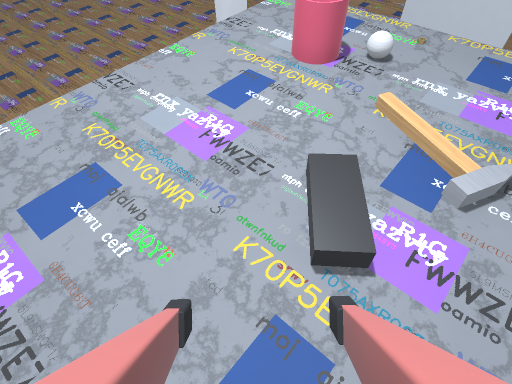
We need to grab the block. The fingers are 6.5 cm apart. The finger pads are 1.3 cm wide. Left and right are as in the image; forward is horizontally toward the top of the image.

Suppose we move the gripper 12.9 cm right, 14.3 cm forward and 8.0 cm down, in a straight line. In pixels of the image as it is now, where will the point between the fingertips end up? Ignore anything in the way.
(395, 189)

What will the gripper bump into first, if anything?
Nothing
